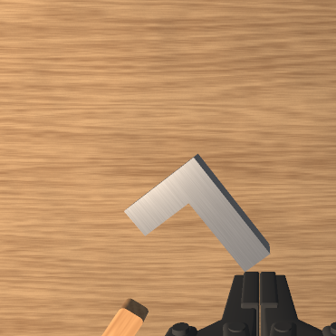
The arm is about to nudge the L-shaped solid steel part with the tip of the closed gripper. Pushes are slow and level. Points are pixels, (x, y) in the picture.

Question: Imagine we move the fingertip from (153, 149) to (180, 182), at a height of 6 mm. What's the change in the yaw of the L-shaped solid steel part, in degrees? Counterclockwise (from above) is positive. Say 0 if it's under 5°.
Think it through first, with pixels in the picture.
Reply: In the picture, it goes mostly down.
The center of mass is at (202, 209).
The push's line passes through the center of mass.
Pushing down, through the center of mass, slides it with almost no turn.
Answer: 0
